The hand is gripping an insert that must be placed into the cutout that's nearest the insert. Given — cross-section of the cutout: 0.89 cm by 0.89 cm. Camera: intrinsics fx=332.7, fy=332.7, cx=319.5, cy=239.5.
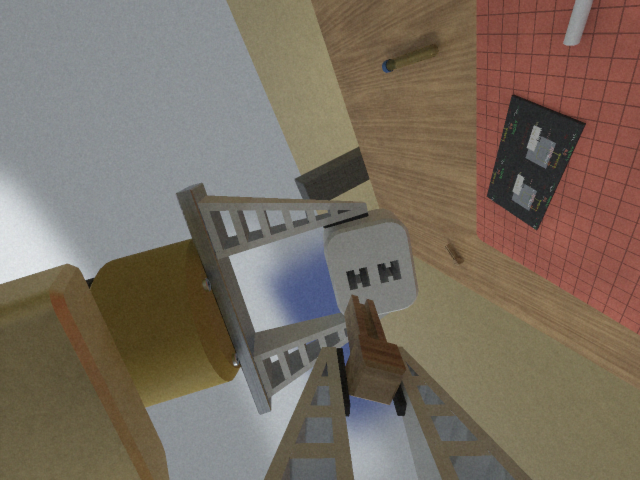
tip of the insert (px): [358, 307]
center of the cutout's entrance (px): [358, 278]
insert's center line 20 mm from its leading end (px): [367, 342]
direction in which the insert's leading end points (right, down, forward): [-0.01, -0.31, 0.95]
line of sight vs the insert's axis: 30°
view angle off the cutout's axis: 26°
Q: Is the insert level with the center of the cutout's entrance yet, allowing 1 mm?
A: no
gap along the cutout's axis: 0.027 m
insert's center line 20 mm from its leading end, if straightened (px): [367, 342]
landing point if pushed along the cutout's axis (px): [350, 275]
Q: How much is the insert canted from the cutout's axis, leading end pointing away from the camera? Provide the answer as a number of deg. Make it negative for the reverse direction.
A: 0
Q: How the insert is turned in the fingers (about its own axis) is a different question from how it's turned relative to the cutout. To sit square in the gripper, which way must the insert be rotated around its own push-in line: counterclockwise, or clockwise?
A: It must be rotated counterclockwise, by 16 degrees.
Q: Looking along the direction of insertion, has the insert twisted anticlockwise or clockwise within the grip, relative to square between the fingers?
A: clockwise
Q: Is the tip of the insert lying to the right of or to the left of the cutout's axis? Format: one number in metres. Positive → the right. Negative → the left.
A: -0.003
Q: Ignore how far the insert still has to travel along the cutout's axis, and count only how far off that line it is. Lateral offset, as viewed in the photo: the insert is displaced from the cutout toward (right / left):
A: Left
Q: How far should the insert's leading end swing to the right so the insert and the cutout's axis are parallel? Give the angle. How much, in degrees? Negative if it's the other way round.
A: 0
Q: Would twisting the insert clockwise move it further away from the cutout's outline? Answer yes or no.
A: Yes
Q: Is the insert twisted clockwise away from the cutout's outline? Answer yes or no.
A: Yes
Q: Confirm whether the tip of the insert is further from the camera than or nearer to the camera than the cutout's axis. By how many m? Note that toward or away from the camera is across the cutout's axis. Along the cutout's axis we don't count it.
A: 0.003 m nearer
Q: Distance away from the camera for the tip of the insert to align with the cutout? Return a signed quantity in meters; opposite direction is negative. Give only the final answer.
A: 0.003
